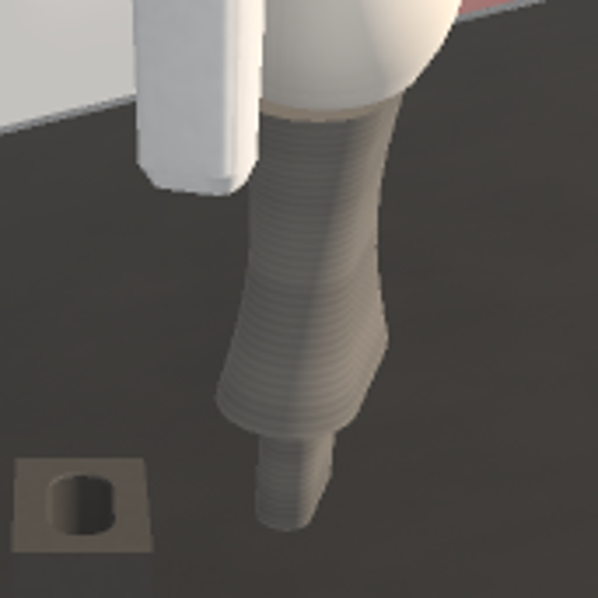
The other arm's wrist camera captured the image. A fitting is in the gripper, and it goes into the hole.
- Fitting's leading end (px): (292, 494)
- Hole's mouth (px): (80, 503)
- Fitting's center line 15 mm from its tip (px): (313, 245)
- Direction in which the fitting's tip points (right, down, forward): [0.03, 0.84, 0.54]
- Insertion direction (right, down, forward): [0.02, 0.92, 0.40]
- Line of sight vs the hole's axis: 63°
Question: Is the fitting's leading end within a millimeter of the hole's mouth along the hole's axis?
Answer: Yes
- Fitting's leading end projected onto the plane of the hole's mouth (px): (292, 506)
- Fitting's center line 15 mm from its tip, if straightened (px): (306, 225)
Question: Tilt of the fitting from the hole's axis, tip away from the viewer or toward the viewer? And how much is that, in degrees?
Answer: 9° away
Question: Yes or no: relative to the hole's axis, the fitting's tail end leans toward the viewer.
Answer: Yes
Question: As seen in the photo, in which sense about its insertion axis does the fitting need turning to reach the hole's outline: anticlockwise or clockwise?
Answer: anticlockwise
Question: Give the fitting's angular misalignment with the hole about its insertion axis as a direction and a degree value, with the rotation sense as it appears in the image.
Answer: clockwise 21 deg
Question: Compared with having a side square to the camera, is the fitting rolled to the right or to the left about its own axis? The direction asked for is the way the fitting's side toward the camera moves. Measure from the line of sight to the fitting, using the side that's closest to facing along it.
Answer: Left
